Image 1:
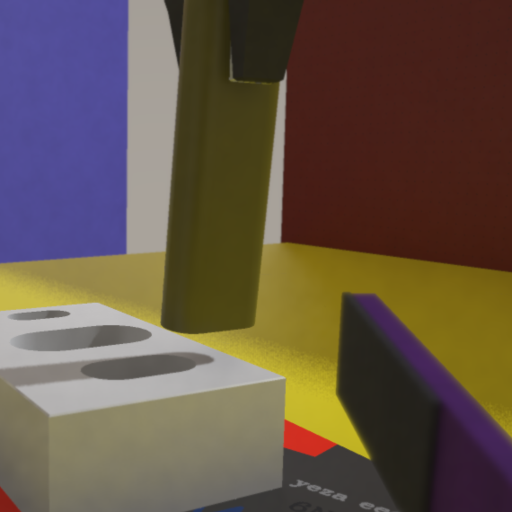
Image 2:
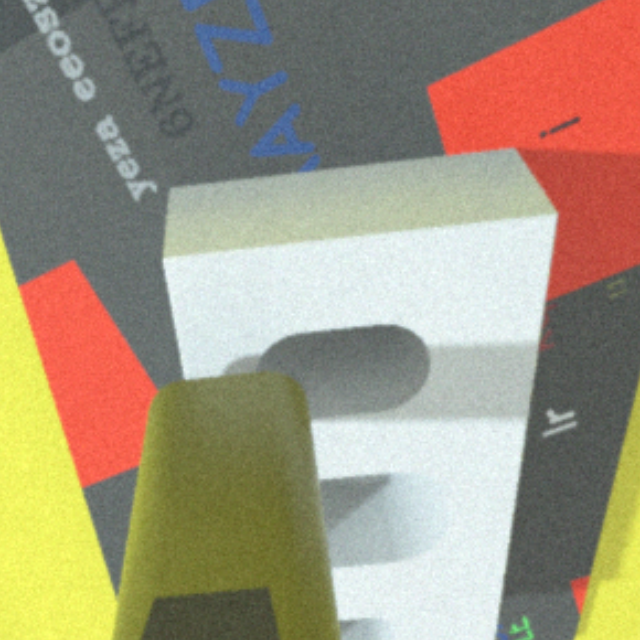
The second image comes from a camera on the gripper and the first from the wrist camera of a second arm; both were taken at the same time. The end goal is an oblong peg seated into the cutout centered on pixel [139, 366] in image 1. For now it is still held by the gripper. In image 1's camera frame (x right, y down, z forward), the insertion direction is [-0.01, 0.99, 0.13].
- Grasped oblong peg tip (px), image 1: [208, 322]
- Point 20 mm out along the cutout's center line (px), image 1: [140, 303]
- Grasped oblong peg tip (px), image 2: [228, 413]
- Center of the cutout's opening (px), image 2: [342, 373]
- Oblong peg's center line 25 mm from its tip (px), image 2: [227, 479]
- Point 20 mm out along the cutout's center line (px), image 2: [352, 429]
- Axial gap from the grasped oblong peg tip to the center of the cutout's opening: 1.2 cm
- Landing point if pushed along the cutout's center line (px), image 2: [228, 382]
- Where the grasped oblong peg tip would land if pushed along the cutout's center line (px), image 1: [207, 358]
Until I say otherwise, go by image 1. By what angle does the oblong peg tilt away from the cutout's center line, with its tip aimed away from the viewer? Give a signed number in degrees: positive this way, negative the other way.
6
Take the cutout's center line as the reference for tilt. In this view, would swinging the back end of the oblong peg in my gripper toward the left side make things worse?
No
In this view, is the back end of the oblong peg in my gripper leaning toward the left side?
No
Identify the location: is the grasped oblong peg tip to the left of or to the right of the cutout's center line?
Right
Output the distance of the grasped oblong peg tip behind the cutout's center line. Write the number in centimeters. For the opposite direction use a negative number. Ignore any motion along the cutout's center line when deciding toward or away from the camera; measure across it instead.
1.2
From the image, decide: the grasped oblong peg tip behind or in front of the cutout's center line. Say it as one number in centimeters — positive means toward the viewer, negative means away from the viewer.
-1.2
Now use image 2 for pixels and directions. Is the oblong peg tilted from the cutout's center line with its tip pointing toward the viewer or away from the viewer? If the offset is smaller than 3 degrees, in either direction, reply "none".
Away
